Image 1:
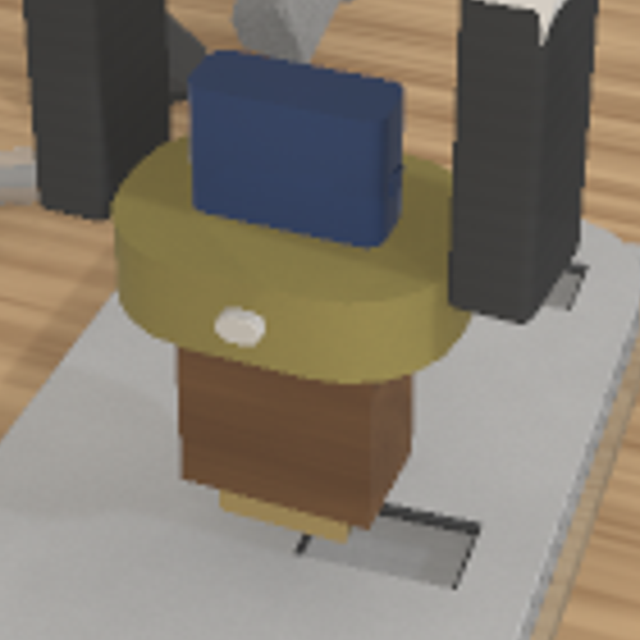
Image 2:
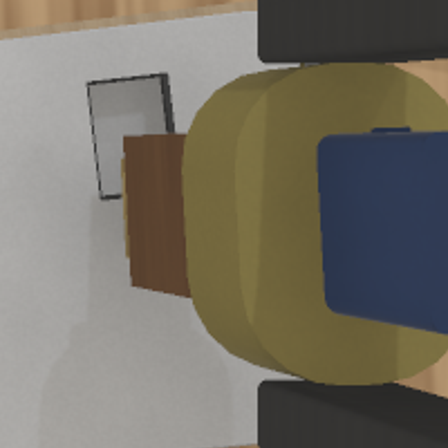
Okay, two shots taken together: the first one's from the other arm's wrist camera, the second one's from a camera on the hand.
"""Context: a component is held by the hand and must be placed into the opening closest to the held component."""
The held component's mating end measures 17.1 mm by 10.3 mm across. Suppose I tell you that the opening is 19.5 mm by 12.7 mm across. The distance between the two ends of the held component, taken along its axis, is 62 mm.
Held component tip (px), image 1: (297, 502)
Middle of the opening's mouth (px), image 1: (388, 538)
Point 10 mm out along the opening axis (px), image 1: (392, 474)
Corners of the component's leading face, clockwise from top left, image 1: (253, 464), (370, 495), (343, 543), (223, 510)
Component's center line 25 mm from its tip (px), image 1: (296, 347)
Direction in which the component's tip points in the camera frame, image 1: [0.05, 0.81, 0.58]
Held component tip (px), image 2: (151, 206)
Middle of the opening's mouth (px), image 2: (134, 136)
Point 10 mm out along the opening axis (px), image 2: (164, 136)
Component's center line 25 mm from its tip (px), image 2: (250, 214)
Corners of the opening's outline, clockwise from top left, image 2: (90, 85), (164, 76), (178, 188), (103, 196)
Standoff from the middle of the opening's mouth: 2.6 mm
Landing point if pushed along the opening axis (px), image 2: (143, 205)
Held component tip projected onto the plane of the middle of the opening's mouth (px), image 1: (296, 519)
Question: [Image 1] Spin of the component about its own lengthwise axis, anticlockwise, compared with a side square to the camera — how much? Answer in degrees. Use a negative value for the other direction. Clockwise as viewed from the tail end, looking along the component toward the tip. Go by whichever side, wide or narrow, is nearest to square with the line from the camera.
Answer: -22.0
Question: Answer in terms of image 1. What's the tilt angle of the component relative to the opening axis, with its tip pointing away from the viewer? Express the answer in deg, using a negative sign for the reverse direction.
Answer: 4.7
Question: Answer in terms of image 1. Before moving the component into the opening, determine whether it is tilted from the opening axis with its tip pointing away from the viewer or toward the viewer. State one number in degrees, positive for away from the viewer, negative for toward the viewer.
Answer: 4.7
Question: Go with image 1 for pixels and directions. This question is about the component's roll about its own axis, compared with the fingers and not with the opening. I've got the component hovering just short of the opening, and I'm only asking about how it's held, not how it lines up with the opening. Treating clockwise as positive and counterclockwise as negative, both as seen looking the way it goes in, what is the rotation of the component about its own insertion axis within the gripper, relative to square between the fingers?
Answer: -2.6°
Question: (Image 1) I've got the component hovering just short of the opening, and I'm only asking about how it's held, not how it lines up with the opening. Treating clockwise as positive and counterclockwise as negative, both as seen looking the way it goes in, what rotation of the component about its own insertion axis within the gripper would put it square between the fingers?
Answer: 2.6°
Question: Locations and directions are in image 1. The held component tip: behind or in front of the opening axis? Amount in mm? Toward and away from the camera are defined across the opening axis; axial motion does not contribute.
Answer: Behind, 3.1 mm
